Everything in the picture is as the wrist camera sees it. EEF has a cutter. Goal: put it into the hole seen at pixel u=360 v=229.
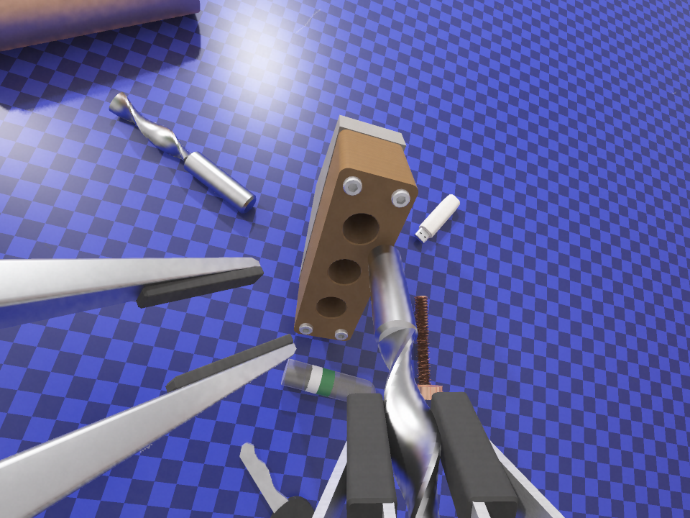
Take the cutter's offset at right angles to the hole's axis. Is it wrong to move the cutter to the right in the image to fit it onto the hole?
Yes
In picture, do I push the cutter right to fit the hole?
No
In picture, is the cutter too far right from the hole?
Yes
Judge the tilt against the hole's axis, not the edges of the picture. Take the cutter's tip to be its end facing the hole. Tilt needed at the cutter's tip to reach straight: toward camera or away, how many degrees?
Toward, 4°
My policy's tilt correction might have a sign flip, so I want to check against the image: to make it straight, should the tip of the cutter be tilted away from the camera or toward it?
The tip should be tilted toward the camera.
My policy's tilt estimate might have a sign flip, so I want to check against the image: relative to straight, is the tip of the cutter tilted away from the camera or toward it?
The tip is tilted away from the camera.
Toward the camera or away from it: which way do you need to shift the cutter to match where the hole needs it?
Toward
